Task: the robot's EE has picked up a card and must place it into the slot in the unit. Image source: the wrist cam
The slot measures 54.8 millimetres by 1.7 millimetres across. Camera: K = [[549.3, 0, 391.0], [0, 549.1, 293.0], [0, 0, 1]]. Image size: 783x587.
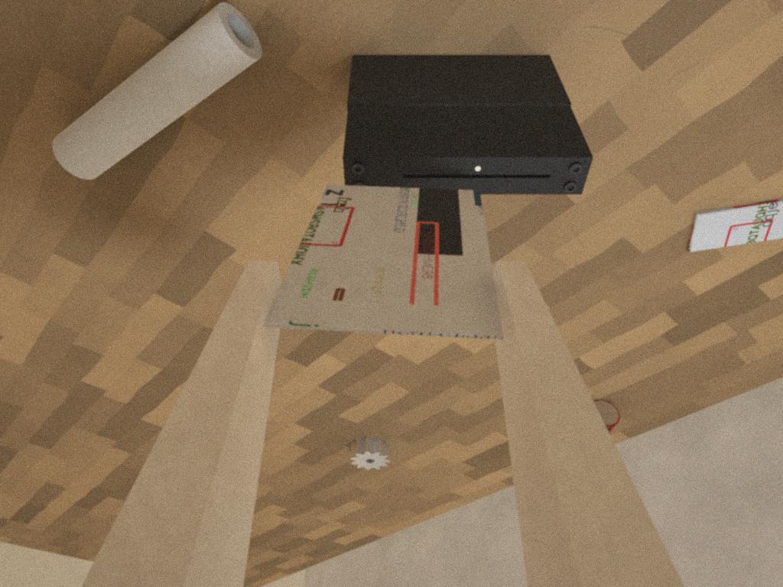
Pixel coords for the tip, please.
(403, 188)

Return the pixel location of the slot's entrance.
(476, 176)

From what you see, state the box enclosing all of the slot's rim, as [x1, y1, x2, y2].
[404, 174, 549, 178]

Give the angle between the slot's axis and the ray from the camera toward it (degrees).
36 degrees

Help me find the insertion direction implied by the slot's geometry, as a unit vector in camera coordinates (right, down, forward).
[0.00, -0.73, 0.68]

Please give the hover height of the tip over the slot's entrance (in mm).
10.5 mm

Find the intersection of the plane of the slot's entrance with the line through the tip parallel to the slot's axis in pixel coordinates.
(402, 171)

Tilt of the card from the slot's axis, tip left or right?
Right

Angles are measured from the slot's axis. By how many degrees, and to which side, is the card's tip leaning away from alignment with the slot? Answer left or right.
2 degrees, right

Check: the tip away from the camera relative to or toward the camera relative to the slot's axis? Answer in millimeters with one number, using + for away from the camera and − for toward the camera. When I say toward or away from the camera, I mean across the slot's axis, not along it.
-6.3

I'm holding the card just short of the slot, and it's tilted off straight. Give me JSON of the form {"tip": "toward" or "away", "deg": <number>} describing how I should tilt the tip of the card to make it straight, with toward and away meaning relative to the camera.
{"tip": "toward", "deg": 15}

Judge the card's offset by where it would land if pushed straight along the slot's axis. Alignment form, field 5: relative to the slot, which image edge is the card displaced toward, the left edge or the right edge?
Left edge

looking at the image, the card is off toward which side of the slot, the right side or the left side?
the left side

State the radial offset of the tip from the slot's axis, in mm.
27.6 mm
